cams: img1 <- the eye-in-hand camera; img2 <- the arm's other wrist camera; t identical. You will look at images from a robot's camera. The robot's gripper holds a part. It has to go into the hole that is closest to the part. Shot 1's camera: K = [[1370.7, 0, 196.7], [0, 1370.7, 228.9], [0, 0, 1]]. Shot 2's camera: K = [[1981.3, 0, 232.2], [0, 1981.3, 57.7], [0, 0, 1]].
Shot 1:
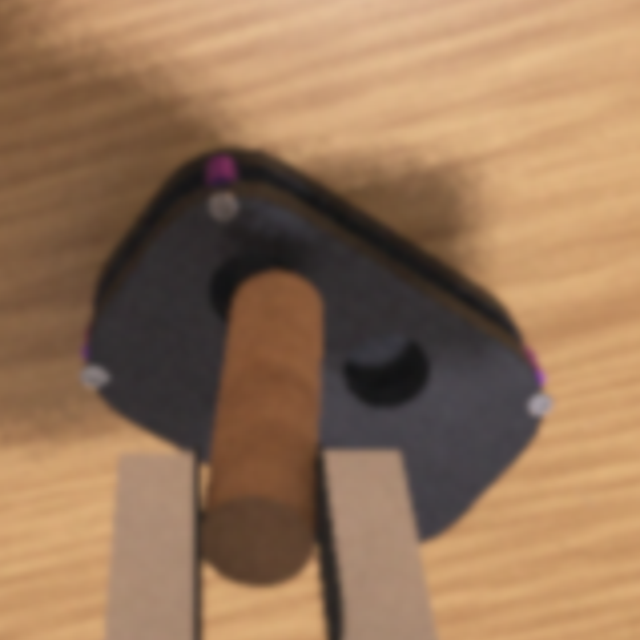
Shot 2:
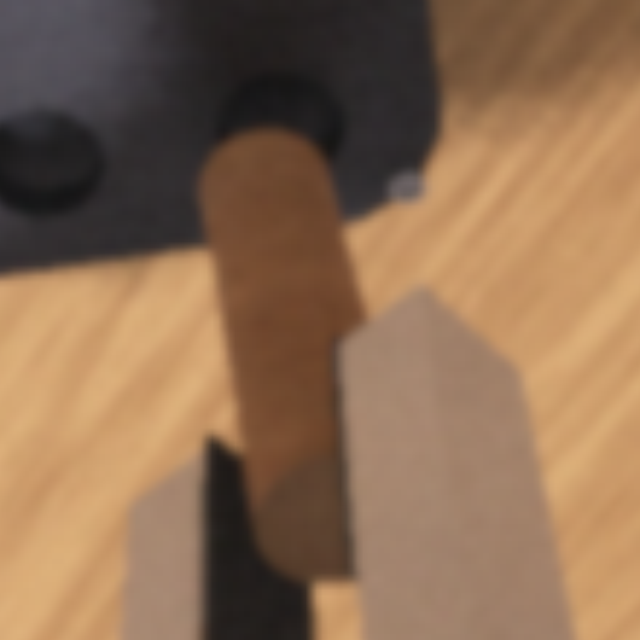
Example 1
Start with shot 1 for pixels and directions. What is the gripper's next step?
Swing the part's rear end 6° right, pivoting on its tip. Move the part 4 mm left. Then push it straight in.
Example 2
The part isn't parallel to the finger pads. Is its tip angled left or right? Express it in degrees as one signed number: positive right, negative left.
6
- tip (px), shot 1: (277, 311)
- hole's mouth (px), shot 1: (253, 291)
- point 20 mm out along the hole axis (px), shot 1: (257, 353)
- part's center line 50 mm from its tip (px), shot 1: (260, 498)
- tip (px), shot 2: (264, 187)
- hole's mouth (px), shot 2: (281, 127)
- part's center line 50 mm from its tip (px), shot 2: (324, 456)
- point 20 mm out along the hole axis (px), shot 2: (290, 225)
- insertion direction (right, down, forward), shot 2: [-0.03, -0.51, 0.86]
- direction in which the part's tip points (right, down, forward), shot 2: [-0.10, -0.44, 0.89]
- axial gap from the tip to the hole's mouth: 8 mm
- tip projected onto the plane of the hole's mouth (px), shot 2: (261, 149)
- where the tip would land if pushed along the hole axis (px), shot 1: (275, 288)
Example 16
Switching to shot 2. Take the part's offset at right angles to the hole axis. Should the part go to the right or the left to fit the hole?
It should go to the right.
